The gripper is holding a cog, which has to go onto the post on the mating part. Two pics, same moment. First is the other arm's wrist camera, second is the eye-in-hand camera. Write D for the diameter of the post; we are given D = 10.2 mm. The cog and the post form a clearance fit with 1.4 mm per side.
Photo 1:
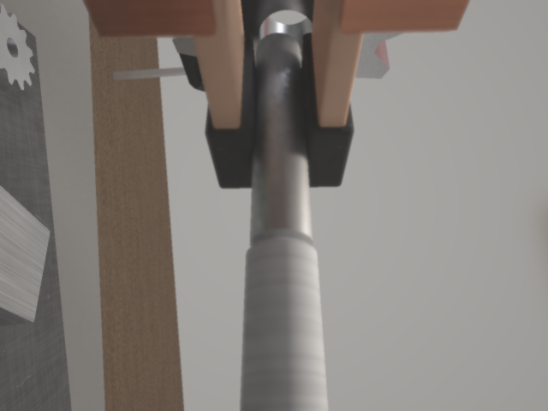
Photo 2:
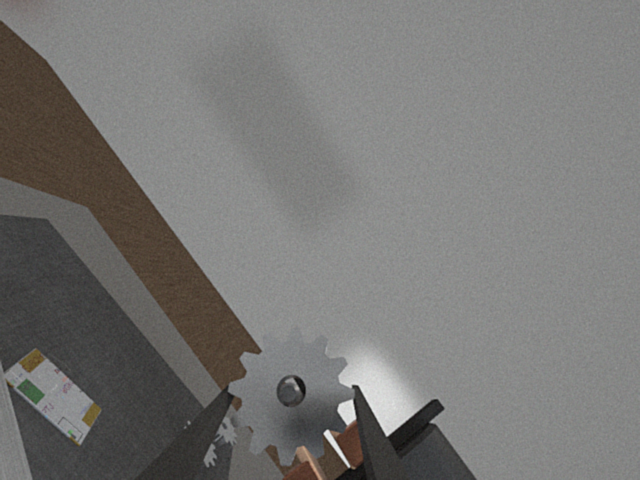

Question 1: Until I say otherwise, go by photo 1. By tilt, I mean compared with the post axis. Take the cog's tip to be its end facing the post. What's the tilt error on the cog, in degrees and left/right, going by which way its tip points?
3° left
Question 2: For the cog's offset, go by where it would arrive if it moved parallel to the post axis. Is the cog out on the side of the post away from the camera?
No
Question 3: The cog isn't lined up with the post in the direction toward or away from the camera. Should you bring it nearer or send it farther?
Farther
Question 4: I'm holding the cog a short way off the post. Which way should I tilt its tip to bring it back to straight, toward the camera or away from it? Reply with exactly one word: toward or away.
toward
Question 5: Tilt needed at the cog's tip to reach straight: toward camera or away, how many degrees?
Toward, 3°
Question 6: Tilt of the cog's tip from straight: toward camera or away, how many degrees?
Away, 3°
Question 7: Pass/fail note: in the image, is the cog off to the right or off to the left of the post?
Off to the right
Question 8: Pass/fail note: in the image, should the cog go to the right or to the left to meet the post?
To the left
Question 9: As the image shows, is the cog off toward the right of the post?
Yes
